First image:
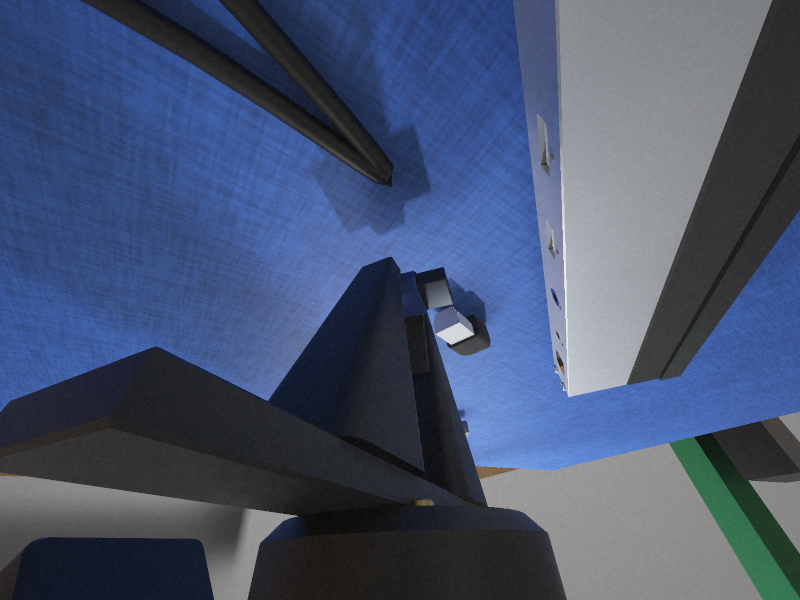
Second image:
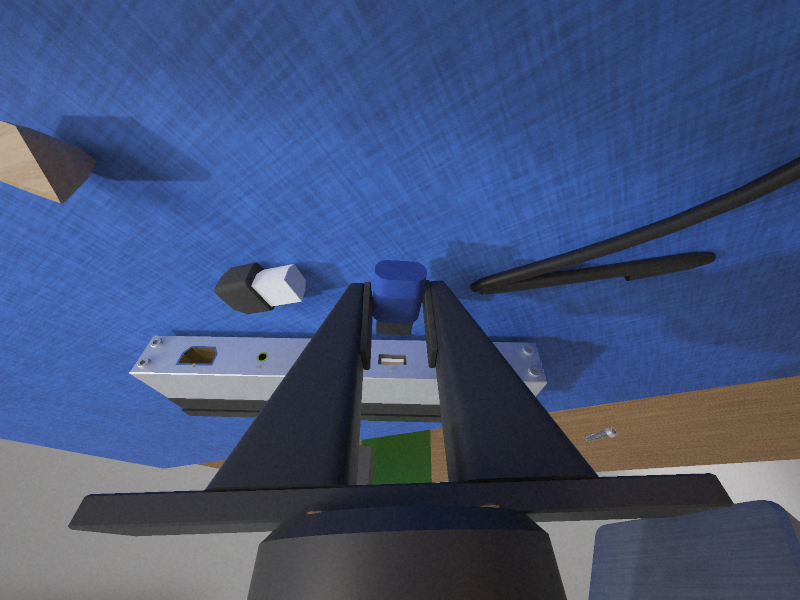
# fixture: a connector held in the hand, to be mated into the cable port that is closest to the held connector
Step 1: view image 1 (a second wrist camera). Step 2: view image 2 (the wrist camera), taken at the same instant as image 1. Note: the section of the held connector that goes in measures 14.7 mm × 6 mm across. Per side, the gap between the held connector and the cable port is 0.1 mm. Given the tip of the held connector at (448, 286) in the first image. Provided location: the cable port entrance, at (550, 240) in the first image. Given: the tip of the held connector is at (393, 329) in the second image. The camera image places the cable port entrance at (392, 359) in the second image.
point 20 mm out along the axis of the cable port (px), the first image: (492, 261)
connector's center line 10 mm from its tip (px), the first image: (421, 292)
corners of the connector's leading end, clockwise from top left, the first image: (443, 266), (451, 292), (453, 304), (445, 278)
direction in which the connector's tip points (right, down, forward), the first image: [0.95, -0.21, -0.24]
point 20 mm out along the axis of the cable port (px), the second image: (390, 339)
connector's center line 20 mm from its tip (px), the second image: (397, 296)
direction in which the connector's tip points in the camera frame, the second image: [-0.10, 0.68, 0.73]
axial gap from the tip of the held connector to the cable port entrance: 0.037 m
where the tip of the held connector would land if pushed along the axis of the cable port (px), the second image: (395, 369)
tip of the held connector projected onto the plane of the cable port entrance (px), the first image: (557, 247)
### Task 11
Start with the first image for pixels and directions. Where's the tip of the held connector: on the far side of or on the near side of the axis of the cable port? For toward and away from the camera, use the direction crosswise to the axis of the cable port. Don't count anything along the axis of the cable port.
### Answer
near side
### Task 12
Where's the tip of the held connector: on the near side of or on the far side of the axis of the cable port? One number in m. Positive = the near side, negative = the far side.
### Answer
0.005
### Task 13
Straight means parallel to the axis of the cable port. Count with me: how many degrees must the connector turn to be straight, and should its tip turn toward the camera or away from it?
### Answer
2 degrees, toward the camera.
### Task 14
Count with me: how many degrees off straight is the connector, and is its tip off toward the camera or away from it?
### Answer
2 degrees, away from the camera.
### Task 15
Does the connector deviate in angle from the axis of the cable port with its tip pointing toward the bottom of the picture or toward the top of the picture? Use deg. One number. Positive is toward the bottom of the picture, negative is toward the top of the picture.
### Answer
7
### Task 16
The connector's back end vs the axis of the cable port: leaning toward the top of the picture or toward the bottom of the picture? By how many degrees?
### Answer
up, 7 degrees
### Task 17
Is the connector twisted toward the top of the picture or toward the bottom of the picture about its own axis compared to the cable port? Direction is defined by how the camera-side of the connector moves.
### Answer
up
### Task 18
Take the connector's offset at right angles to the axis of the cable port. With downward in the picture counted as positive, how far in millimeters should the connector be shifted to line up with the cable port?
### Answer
-3 mm
